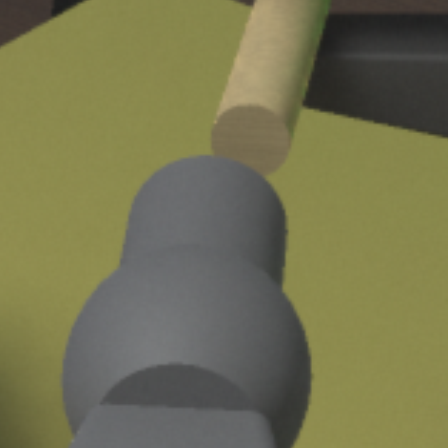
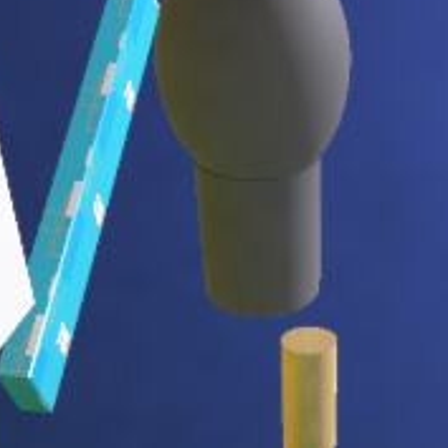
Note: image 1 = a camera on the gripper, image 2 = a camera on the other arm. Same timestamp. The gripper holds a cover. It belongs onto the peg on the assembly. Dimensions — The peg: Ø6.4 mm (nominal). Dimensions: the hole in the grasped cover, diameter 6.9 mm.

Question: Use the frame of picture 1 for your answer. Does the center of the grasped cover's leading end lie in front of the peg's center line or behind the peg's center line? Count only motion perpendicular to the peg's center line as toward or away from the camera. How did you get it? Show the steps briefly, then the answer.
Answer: Picture 1: leading end at (207, 226), peg at (250, 141)
Picture 2: leading end at (262, 289), peg at (309, 340)
Let g be the gap along the axis, d the offset away from picture 1's camera, and s the offset to the right in picture 1
s ≈ -1.2 mm
In picture 1 it looks 7.2 mm out along the axis: 0.45 g + 0.89 d + 0.01 s = 7.2
In picture 2 it looks 5.5 mm out along the axis: 0.89 g + 0.11 d - 0.45 s = 5.5
Solving: g = 4.9 mm, d = 5.6 mm
Answer: behind

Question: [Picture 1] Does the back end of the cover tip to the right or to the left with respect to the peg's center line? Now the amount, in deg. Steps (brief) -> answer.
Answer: Leading end at (207, 226)
30 mm back along its center line: (178, 433)
If it were straight, that would be at (143, 430)
The difference has a component of 34.8 px to the right
At about 14.4 px/mm, that's 34.8 / 14.4 = 2.4 mm
Its back end leans asin(2.4 / 30) = 5° that way, so its leading end points to the left
Answer: right, 5°

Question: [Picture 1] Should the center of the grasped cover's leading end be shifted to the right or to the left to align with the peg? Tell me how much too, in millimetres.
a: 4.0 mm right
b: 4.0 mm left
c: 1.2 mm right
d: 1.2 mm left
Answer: c
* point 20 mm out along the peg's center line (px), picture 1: (212, 263)
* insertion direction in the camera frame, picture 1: [0.18, -0.60, 0.78]
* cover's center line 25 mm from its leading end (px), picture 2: (252, 38)
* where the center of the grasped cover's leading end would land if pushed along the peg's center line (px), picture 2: (264, 329)
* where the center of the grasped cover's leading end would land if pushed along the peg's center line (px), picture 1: (217, 198)
